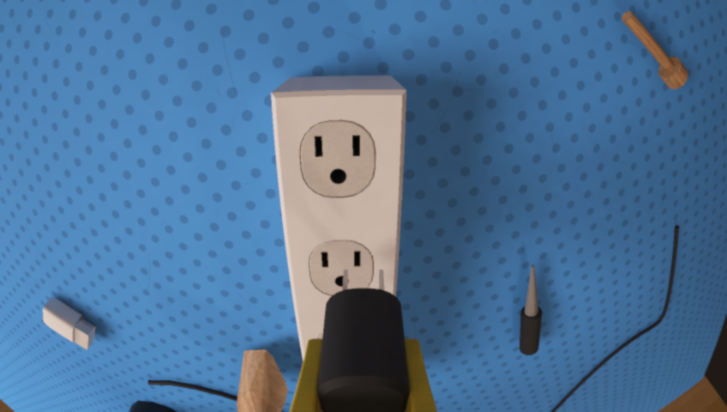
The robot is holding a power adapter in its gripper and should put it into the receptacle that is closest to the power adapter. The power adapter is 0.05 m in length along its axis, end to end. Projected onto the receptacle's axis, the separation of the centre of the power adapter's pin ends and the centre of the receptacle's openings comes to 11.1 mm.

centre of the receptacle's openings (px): x=341, y=269
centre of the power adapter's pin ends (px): x=363, y=284
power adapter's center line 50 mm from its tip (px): x=363, y=407
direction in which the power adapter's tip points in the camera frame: [0.00, -0.55, 0.84]
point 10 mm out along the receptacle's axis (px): x=341, y=285
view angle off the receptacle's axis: 36.6 degrees
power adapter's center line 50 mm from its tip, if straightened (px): x=372, y=397
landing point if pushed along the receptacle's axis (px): x=362, y=267
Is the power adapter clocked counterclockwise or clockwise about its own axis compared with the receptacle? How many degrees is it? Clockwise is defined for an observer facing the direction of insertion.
counterclockwise, 0.2 degrees
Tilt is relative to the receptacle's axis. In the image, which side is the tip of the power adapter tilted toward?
Right
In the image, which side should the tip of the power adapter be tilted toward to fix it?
Left
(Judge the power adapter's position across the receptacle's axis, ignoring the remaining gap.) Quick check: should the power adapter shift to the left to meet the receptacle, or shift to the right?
It should shift to the left.
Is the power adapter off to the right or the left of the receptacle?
It's off to the right.
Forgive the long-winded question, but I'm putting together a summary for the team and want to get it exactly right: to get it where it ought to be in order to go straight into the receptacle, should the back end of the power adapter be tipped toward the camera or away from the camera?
Toward
